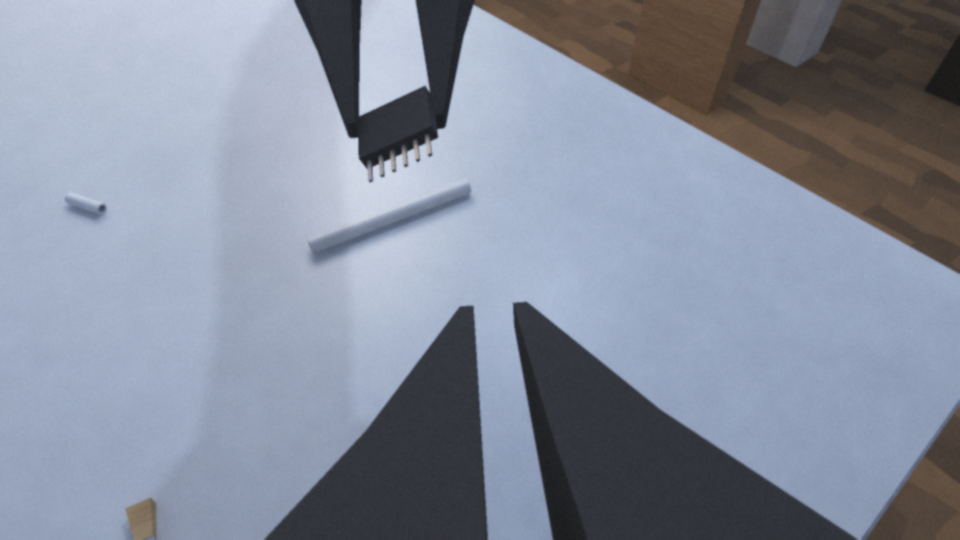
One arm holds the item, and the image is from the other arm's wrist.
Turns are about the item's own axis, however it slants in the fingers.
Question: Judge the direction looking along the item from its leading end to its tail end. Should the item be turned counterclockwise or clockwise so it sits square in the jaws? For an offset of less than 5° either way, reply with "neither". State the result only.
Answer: clockwise
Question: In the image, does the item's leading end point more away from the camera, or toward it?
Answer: toward
